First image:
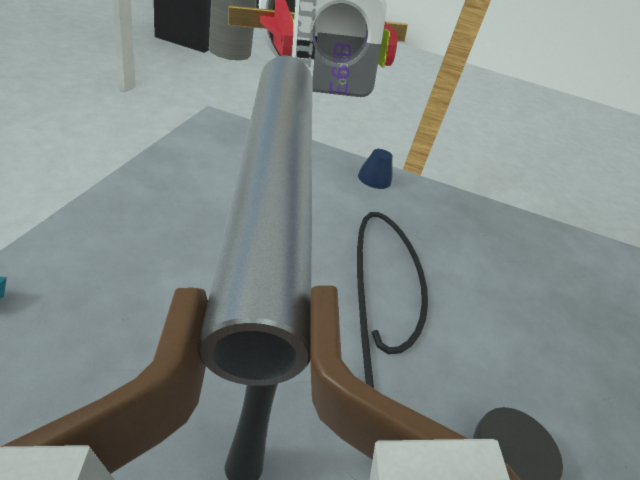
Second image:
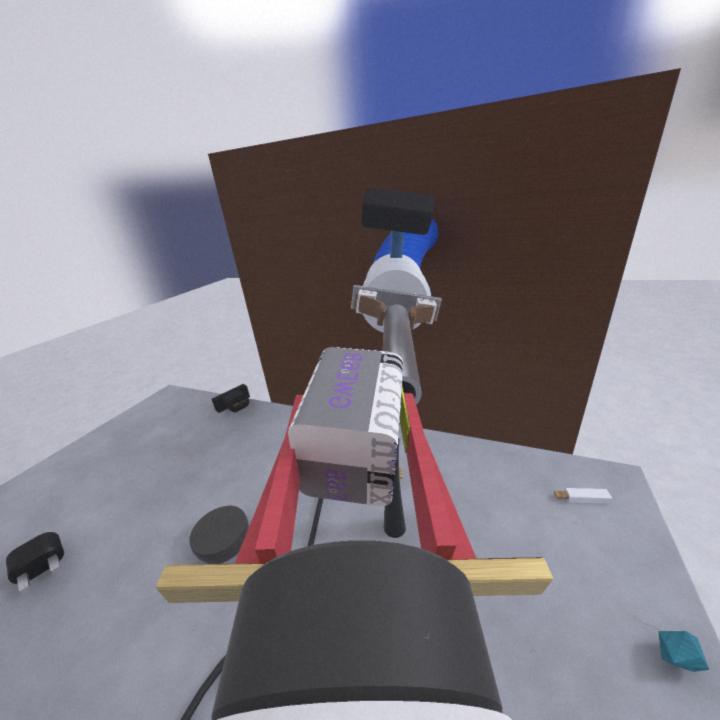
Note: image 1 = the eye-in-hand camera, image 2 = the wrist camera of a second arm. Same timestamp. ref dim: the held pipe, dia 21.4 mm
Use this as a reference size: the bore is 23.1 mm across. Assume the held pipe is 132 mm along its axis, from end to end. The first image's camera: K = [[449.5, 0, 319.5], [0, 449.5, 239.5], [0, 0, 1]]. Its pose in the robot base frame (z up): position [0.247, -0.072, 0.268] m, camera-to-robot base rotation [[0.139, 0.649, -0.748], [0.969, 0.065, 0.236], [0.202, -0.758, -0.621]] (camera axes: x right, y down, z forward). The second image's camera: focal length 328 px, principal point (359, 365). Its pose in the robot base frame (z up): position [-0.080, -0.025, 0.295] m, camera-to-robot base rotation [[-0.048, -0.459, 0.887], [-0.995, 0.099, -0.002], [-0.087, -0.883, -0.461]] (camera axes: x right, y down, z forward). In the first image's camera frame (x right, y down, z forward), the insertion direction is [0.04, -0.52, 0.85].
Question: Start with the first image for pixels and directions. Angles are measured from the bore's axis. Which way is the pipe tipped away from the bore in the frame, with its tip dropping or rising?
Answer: rising

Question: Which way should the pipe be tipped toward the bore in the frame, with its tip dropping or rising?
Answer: dropping

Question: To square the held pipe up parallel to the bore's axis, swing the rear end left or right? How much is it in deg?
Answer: Left, 2.8°

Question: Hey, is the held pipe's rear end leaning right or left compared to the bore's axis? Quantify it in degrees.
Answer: Right, 2.8°

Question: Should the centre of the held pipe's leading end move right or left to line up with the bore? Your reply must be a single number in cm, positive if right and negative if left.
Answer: +2.2

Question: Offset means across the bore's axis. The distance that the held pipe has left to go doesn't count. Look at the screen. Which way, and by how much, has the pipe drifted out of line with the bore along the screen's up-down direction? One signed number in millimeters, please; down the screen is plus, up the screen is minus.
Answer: +16 mm
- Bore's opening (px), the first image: (340, 34)
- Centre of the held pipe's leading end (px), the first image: (286, 82)
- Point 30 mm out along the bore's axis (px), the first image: (340, 46)
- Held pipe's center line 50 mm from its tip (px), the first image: (279, 142)
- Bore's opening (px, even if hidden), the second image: (360, 376)
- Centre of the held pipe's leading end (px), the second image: (401, 393)
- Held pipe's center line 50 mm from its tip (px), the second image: (398, 354)
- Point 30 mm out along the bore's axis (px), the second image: (368, 343)
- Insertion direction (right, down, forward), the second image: [-0.15, 0.58, -0.80]
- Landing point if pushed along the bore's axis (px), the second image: (399, 409)
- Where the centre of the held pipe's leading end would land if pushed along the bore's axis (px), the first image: (289, 75)
